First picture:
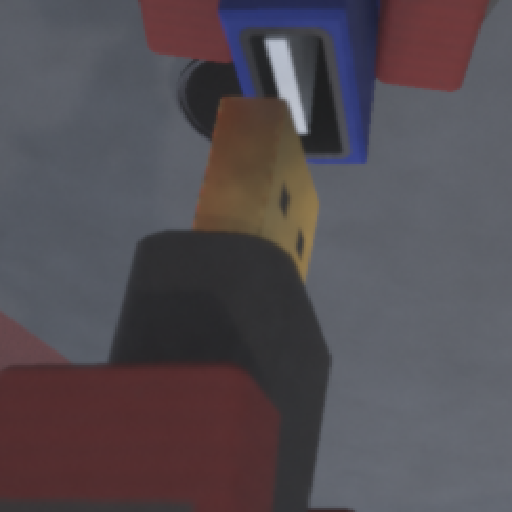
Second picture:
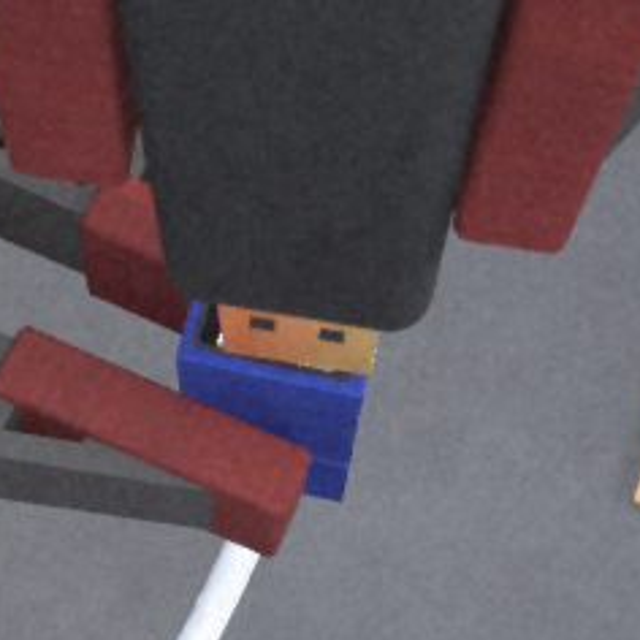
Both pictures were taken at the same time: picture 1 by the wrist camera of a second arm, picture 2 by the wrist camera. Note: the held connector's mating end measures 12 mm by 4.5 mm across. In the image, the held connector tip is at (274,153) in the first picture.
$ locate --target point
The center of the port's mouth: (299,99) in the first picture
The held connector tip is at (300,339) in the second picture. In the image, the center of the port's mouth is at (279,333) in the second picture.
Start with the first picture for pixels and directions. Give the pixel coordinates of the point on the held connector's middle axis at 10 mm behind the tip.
(249,277)

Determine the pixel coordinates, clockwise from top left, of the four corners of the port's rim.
(247,34), (322,34), (343,154), (280,153)

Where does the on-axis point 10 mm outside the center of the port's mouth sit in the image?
(283,224)

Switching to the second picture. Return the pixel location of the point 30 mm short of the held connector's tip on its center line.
(307,79)

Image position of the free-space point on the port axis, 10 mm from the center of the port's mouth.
(282,263)

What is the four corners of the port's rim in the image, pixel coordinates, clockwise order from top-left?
(212,291), (357,323), (346,374), (199,342)

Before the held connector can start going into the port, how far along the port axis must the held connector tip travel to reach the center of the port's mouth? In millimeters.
3.0 mm

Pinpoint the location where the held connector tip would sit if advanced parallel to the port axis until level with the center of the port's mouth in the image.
(299,357)

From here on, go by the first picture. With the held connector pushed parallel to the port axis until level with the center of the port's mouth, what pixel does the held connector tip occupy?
(279,118)

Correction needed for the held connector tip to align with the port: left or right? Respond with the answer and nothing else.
Right

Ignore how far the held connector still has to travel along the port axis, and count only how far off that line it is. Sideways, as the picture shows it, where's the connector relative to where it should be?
Too far left

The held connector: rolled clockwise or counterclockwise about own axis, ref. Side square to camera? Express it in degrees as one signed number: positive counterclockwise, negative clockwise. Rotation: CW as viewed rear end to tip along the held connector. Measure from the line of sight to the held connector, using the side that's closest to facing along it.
+19

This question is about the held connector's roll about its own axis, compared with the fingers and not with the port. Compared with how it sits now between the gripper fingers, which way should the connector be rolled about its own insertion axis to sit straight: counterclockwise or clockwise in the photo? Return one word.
counterclockwise

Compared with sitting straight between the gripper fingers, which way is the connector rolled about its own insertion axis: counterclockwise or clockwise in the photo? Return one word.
clockwise

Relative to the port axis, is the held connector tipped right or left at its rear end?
Left

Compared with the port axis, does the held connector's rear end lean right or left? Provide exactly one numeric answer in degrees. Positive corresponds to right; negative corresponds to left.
-3

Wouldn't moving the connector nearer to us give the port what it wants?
Yes

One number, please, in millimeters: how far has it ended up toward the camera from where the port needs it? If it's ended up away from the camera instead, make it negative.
-2.4 mm

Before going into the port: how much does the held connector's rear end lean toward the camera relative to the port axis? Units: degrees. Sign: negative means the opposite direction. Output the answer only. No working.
0

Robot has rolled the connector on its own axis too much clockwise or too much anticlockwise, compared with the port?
anticlockwise

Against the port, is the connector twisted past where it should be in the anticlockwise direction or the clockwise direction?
anticlockwise

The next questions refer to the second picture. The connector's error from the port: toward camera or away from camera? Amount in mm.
Toward camera, 2.1 mm.

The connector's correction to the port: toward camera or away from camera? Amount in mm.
Away from camera, 2.1 mm.

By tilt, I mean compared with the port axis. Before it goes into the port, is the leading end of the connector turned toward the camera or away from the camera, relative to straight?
away

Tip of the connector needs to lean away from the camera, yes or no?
No

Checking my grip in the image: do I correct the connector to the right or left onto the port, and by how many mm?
Left, 1.8 mm

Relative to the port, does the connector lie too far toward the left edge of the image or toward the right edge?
It lies too far toward the right edge.
